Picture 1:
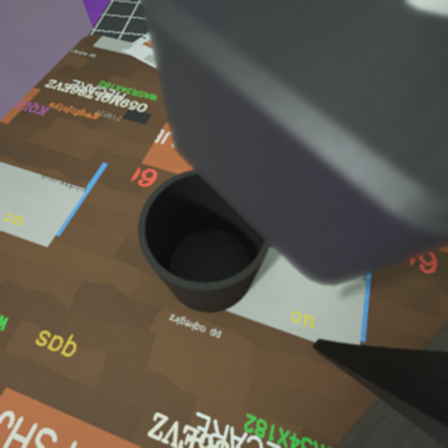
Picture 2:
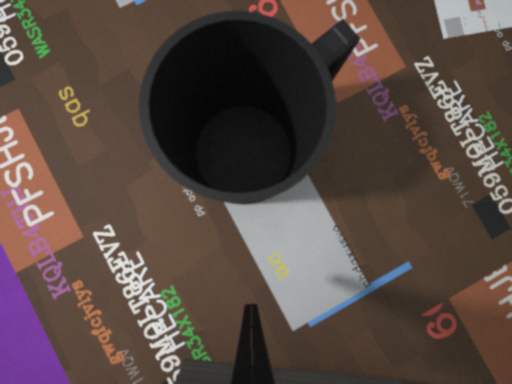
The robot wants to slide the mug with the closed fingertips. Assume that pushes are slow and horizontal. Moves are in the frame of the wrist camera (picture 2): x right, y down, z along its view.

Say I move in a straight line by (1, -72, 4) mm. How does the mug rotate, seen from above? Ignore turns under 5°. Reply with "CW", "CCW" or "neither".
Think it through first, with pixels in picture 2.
The push goes from (251, 306) to (253, 157).
In picture 2, it goes mostly up.
The center of mass is at (250, 132). Projected to the push's height, it's at (251, 123).
The push's line passes through the center of mass.
Pushing up, through the center of mass, slides it with almost no turn.
Answer: neither

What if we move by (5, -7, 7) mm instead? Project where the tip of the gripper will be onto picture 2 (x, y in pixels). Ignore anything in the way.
(261, 285)

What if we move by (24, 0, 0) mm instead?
(301, 306)

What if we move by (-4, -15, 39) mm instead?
(246, 253)

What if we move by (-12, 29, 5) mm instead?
(227, 359)

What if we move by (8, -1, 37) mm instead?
(264, 277)
